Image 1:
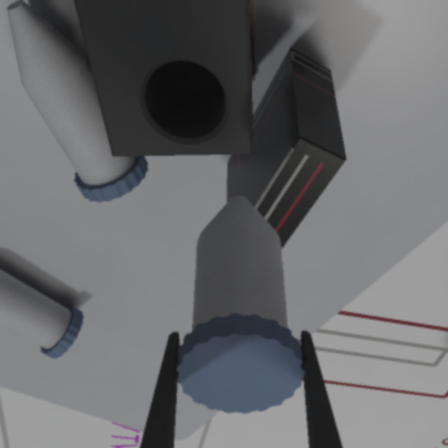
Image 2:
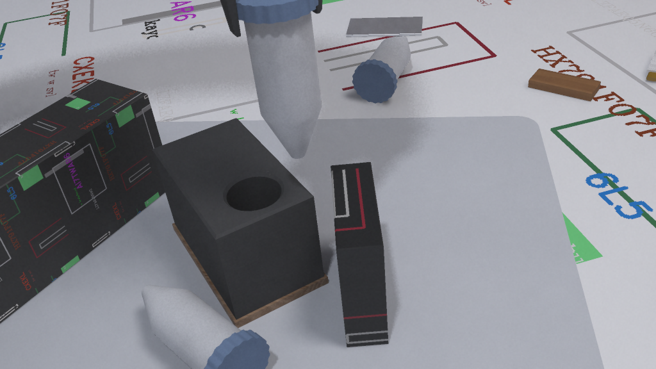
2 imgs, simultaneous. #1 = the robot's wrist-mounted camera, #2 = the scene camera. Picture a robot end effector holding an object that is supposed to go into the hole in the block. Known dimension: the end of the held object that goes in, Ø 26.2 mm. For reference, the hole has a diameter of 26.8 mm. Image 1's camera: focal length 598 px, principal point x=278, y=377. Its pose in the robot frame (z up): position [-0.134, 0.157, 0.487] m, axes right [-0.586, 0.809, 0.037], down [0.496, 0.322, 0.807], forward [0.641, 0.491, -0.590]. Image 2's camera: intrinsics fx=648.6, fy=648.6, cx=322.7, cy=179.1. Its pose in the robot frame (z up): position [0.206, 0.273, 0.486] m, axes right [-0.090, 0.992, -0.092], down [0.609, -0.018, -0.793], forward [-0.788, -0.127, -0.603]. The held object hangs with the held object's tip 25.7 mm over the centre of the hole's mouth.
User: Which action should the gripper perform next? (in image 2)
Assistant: Swing the object's tail end 2.5 deg toward the camera, pivoting on its tip. Shift the object 2.30 cm left and 1.31 cm away from the camera. Then guide it straight in.

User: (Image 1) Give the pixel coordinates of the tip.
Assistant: x=238, y=203

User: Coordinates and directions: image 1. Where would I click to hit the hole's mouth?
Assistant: x=185, y=103

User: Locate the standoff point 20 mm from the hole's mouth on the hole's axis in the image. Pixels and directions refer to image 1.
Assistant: x=182, y=138

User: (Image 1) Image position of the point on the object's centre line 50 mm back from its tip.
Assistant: x=240, y=310

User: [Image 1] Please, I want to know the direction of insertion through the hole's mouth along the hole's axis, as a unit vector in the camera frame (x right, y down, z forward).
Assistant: [-0.04, -0.81, 0.59]

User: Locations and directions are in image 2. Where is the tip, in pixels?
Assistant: x=298, y=154

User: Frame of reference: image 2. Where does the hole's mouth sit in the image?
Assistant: x=253, y=191

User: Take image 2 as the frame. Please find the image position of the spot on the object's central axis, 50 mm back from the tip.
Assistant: x=282, y=49

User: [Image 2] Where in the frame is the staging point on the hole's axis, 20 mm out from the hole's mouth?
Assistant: x=246, y=157

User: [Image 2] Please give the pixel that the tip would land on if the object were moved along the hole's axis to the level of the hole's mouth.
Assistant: x=304, y=199

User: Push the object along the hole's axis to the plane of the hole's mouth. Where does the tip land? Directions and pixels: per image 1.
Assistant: x=238, y=158

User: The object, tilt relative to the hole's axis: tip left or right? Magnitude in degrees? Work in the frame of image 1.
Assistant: left, 0.3 deg
